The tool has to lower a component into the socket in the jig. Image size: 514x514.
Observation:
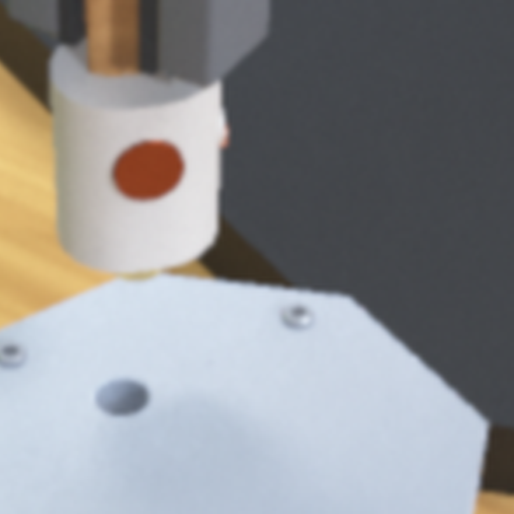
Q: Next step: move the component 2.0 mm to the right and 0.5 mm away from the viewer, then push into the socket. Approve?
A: No. That move goes the wrong way. Shift the component 2.0 mm to the left and 0.5 mm away from the viewer. Then push it straight in.
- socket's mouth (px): [121, 395]
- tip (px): [136, 265]
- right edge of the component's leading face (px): [164, 264]
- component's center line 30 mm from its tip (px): [134, 52]
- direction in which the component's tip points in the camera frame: [0.06, 0.63, 0.77]
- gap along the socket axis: 21.5 mm
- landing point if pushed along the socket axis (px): [137, 398]
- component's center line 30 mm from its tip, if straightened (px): [135, 50]
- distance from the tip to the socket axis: 2.0 mm
